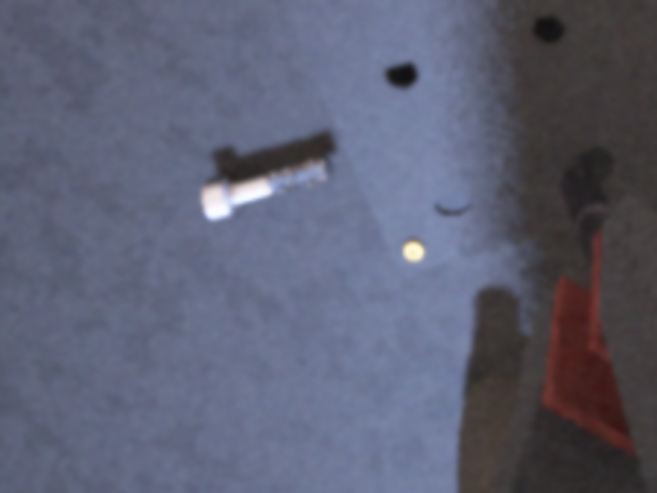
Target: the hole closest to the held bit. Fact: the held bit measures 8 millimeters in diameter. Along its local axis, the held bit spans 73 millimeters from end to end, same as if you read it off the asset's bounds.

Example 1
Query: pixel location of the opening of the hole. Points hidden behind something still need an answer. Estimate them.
[595, 164]
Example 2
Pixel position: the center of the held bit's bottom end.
[578, 182]
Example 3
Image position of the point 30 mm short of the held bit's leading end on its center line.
[595, 223]
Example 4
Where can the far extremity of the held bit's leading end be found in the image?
[577, 197]
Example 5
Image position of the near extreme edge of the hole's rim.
[597, 147]
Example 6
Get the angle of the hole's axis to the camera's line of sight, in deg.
30 degrees
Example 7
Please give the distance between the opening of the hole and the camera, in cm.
21.8 cm
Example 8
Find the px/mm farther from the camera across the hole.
4.1
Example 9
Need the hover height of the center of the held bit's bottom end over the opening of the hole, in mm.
4 mm
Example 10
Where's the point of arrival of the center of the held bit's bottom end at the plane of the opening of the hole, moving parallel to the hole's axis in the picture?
[579, 172]
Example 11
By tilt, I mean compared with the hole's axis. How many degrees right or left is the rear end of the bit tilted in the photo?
8° right.
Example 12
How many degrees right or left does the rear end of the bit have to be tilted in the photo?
8° left.
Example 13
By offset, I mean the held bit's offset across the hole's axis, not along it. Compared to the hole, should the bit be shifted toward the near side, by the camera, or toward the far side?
Toward the near side, 2 mm.
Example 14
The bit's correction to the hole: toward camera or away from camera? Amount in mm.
Toward camera, 2 mm.
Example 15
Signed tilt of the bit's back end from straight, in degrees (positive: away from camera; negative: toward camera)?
-17°
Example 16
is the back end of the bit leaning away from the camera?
no
